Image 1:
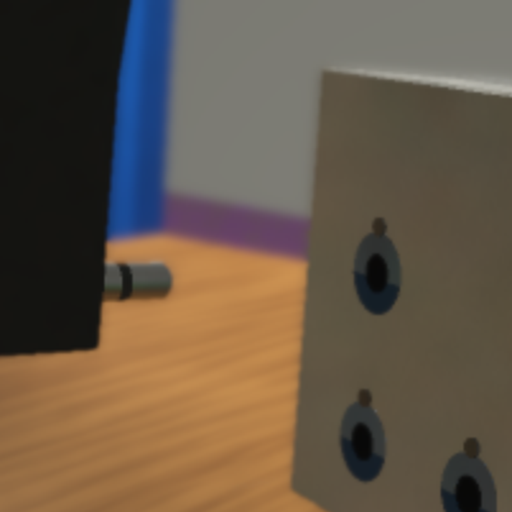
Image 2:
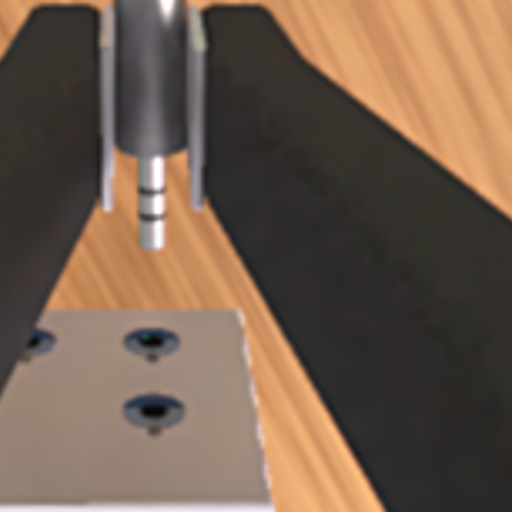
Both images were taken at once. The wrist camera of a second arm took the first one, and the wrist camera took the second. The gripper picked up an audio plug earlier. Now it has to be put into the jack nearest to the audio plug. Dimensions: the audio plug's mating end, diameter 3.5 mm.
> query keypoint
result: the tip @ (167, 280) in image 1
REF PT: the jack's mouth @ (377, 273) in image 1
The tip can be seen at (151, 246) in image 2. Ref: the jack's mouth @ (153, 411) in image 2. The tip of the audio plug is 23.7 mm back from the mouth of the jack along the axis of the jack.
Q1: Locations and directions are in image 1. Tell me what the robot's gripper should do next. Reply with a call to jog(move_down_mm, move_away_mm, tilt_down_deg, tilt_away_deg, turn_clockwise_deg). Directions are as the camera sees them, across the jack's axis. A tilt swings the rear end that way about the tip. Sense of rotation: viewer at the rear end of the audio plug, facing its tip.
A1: jog(0.0, 0.3, 0, 0, 0)
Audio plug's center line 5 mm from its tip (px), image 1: (115, 282)
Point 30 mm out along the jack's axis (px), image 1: (100, 282)
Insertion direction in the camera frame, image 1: [0.76, -0.06, 0.65]
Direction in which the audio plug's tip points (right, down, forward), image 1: [0.75, -0.05, 0.66]
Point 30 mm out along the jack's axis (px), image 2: (154, 201)
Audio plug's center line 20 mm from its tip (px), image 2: (150, 100)
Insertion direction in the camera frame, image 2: [0.00, 0.98, 0.20]
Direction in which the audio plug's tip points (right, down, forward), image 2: [0.01, 0.98, 0.21]
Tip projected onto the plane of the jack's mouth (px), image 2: (151, 411)
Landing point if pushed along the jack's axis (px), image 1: (378, 273)
